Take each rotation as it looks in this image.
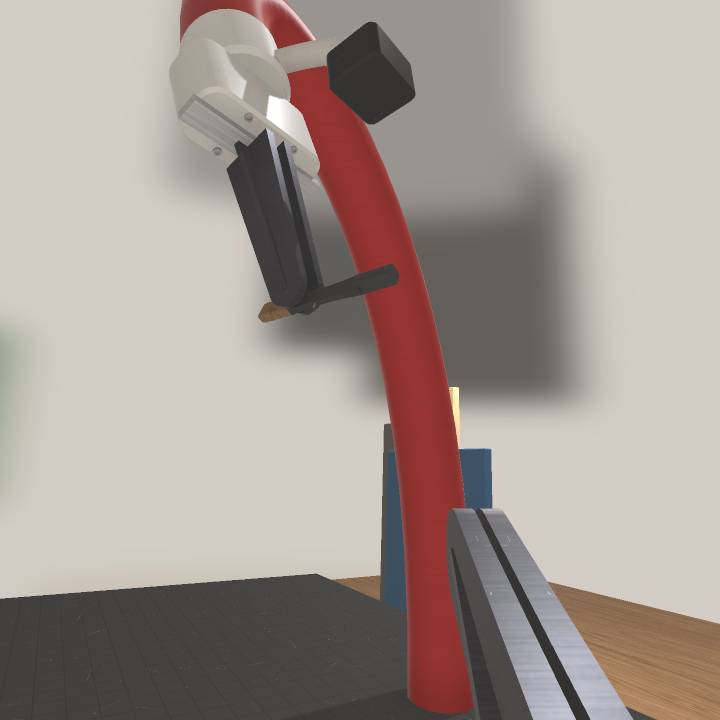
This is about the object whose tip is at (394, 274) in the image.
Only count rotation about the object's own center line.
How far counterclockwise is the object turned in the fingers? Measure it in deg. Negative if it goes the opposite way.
-28
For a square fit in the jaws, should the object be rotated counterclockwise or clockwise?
Counterclockwise
